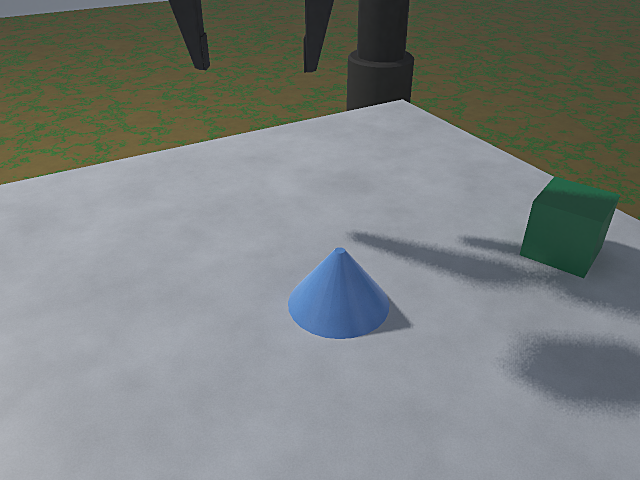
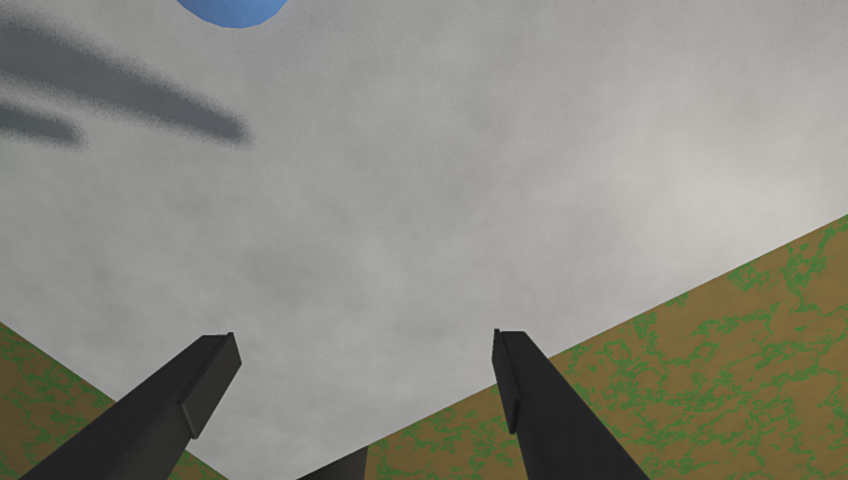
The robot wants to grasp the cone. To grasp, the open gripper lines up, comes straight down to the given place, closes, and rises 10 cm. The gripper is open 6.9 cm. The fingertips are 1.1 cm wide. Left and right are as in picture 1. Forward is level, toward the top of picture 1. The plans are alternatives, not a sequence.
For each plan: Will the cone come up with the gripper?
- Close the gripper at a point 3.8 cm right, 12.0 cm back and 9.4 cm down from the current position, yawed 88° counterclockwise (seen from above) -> No
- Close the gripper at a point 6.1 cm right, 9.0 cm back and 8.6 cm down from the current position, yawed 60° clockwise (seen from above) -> No
